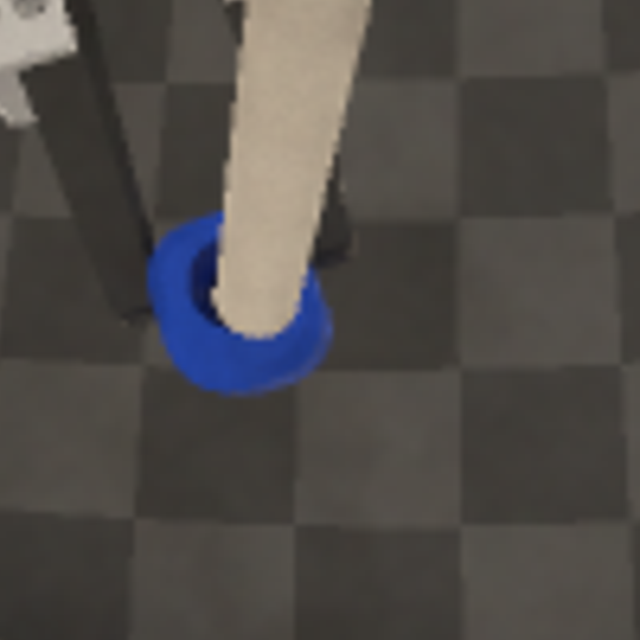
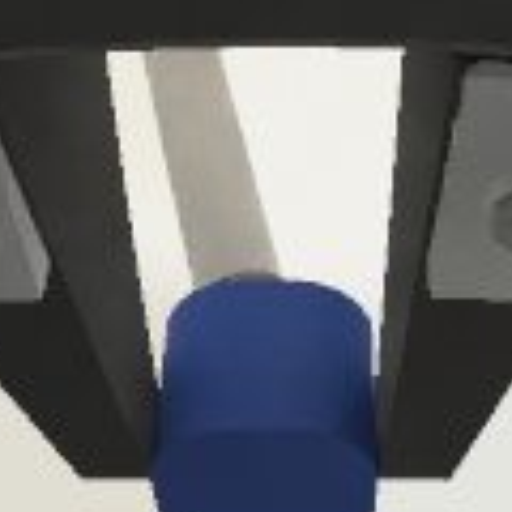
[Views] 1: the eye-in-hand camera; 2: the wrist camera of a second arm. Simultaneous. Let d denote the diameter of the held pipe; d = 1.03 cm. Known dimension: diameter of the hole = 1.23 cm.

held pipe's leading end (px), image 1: [256, 299]
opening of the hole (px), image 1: [234, 282]
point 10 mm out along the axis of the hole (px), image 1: [223, 274]
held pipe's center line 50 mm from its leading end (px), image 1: [289, 108]
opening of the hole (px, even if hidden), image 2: [261, 328]
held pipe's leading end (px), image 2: [241, 295]
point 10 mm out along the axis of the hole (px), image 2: [265, 261]
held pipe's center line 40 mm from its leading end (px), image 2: [180, 53]
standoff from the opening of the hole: 8.4 mm
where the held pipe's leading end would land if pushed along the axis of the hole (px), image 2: [237, 352]
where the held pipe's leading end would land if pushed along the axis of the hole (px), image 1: [264, 304]
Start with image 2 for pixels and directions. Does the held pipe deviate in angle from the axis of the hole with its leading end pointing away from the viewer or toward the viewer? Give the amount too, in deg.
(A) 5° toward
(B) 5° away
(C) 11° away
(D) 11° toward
C
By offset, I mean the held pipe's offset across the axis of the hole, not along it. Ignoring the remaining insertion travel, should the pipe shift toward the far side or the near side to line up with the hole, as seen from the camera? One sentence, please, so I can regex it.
It should shift toward the near side.
